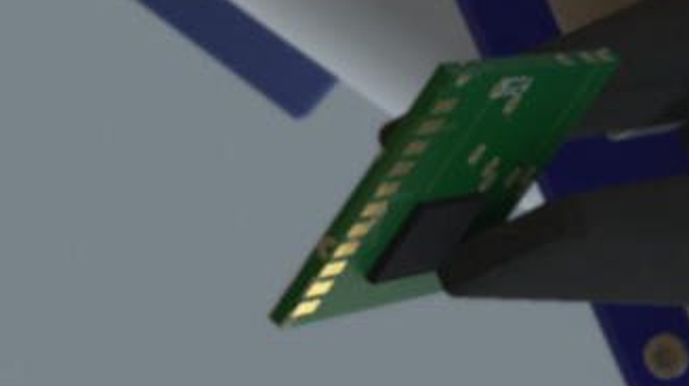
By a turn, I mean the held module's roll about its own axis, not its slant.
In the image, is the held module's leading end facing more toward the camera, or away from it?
toward
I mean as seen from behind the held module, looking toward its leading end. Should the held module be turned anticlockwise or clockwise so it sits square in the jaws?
anticlockwise
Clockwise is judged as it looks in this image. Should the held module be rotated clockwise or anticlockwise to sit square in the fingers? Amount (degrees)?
clockwise, 28 deg
